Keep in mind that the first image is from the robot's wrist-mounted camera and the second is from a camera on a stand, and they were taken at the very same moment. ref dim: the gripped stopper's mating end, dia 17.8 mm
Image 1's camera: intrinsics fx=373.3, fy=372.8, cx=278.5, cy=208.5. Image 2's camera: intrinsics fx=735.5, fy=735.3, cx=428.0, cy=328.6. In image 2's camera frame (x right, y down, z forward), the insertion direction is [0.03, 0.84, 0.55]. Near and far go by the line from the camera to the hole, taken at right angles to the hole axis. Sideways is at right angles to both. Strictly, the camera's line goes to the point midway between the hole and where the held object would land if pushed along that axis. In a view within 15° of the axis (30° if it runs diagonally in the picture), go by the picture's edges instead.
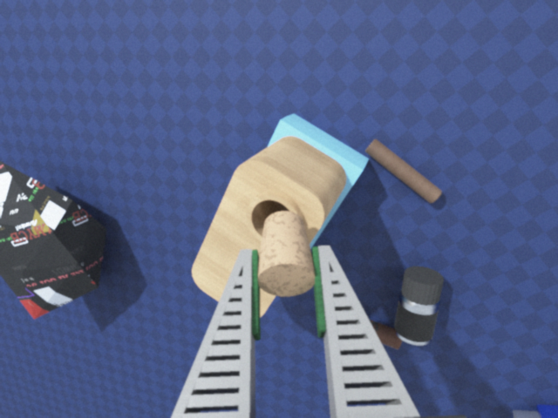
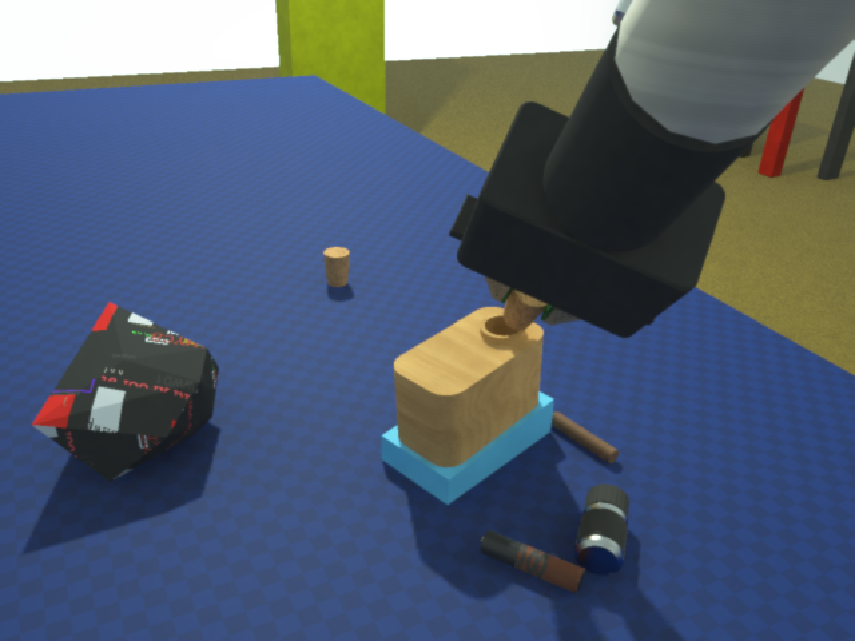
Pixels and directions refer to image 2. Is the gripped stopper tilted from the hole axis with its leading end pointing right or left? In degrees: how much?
16.0° left

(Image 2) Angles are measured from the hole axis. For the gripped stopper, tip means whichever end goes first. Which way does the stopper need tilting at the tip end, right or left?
Right

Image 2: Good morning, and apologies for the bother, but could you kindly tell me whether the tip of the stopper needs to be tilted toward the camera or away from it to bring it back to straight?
Toward

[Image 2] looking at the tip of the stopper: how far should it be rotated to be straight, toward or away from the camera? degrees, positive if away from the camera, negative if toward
-25.6°
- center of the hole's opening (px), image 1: (272, 221)
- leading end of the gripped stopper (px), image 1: (283, 224)
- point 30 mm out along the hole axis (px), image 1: (238, 259)
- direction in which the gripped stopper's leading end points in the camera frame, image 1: [-0.03, -0.71, 0.70]
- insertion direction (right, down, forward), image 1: [0.35, -0.39, 0.85]
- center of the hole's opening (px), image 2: (502, 325)
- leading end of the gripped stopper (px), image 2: (517, 316)
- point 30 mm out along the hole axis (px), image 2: (504, 272)
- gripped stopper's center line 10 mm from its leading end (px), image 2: (523, 306)
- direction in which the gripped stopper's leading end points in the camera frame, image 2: [-0.20, 0.49, 0.85]
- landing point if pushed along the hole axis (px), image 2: (516, 325)
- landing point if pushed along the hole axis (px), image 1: (288, 219)

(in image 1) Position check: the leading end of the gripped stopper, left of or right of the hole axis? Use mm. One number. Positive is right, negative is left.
4.2

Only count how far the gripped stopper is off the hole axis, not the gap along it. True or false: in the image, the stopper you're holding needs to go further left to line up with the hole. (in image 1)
True
